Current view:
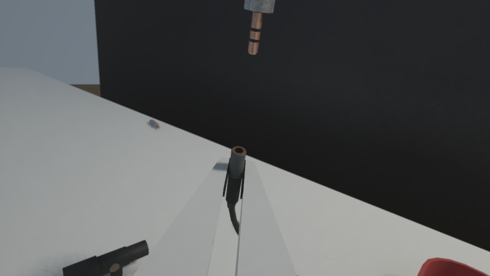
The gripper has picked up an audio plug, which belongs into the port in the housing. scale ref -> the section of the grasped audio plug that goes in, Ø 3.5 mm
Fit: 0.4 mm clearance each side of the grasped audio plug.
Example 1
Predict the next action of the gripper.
It's lined up and straight, so guide it straight in.
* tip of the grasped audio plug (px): (252, 53)
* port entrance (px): (238, 150)
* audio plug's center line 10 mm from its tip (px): (256, 23)
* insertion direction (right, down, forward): [-0.13, 0.83, 0.55]
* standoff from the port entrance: 4.46 cm
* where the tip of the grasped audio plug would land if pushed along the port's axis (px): (238, 150)
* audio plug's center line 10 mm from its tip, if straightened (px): (256, 23)
